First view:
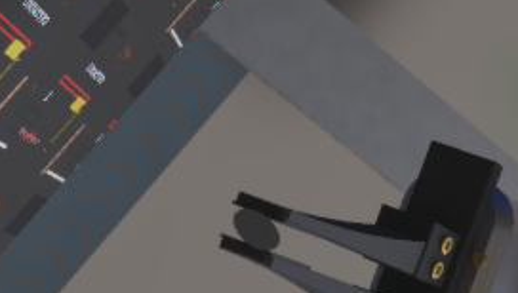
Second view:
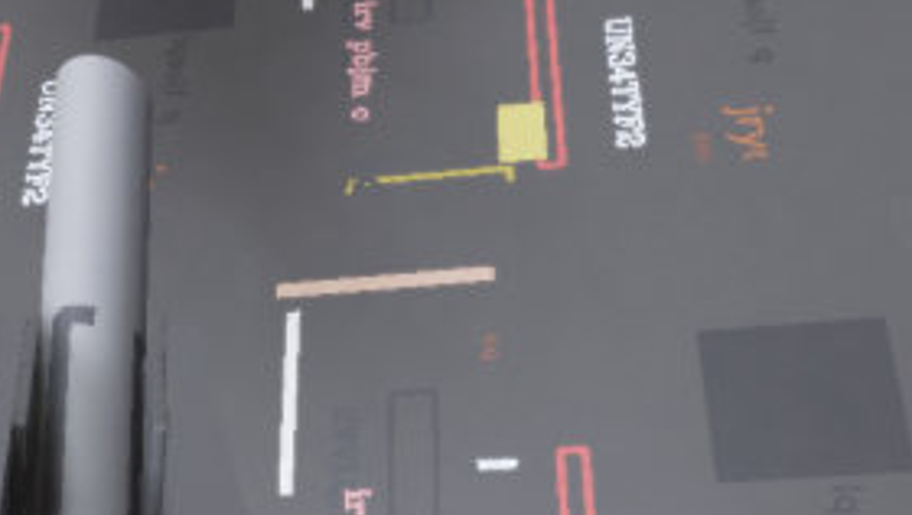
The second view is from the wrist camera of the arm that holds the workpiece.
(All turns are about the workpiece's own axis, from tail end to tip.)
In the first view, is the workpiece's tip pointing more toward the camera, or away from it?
toward
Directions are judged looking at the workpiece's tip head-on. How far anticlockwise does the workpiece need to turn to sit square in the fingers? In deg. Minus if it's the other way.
21
